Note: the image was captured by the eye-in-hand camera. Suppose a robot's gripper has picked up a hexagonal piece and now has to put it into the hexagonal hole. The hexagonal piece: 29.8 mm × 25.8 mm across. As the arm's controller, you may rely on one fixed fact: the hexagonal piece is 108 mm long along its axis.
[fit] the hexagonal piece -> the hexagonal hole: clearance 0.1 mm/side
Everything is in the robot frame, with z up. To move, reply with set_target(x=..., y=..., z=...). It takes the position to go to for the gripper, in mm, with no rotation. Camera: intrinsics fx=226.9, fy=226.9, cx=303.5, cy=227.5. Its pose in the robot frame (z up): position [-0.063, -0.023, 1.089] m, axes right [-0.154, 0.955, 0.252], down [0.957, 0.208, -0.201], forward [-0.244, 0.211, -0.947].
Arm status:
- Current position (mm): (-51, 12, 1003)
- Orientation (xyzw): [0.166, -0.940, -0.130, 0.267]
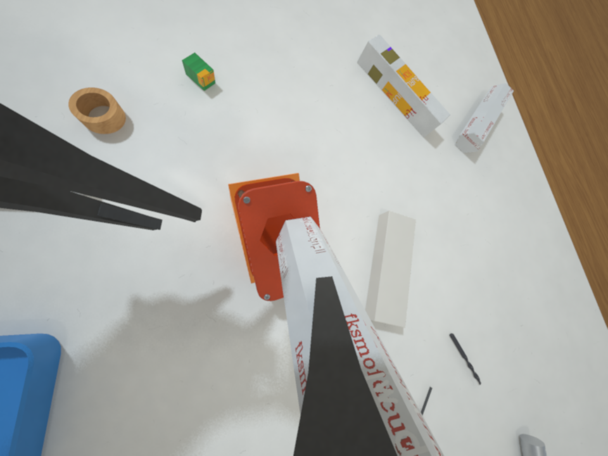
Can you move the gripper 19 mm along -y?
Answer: set_target(x=-51, y=-7, z=1003)
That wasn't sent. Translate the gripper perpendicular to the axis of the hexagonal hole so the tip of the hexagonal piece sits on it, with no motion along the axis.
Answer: set_target(x=-47, y=5, z=1003)
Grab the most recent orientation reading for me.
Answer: [0.166, -0.940, -0.130, 0.267]
